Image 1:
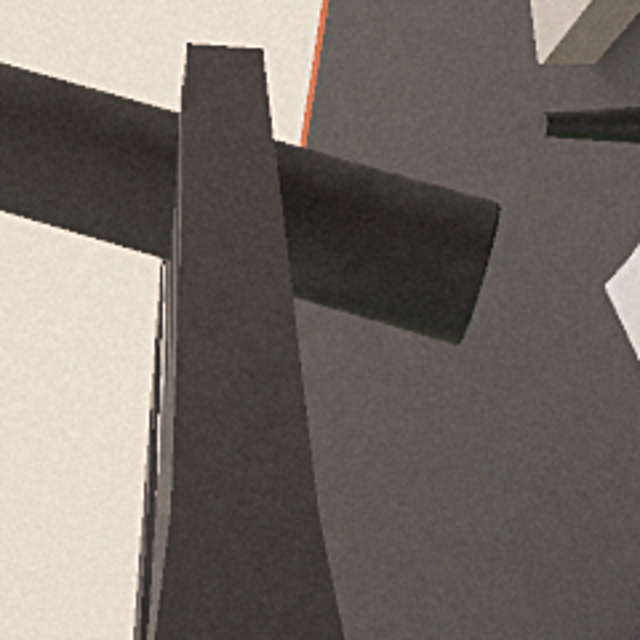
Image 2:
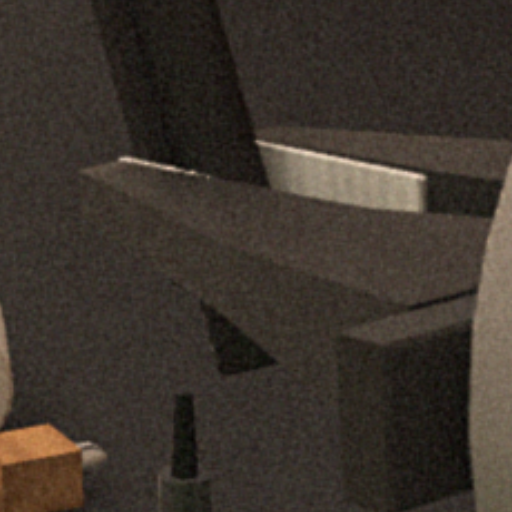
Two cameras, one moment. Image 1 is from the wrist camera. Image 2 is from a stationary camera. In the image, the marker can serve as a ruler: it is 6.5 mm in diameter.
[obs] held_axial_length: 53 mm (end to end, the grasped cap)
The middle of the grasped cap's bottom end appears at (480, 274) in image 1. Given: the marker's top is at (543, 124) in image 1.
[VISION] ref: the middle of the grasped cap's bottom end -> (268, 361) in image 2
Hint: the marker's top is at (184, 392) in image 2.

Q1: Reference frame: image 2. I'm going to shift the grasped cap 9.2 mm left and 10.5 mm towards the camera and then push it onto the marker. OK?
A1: No. That move goes the wrong way. Tilt the grasped cap's tail end 15.9° right and 14.9° towards the camera, pivoting on its leading end. Shift the grasped cap 9.2 mm left and 10.5 mm away from the camera. Then guide it straight on.
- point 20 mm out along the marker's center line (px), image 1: (295, 123)
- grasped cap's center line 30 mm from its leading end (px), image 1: (94, 163)
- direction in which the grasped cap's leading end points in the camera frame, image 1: [0.95, 0.28, -0.11]
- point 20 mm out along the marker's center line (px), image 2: (183, 222)
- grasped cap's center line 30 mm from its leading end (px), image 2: (191, 94)
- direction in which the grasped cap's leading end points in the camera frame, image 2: [0.27, 0.96, -0.03]
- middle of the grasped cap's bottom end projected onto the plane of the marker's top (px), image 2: (267, 427)
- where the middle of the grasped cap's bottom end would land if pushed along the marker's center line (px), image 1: (580, 273)

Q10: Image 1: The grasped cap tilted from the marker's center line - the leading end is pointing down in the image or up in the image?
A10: down
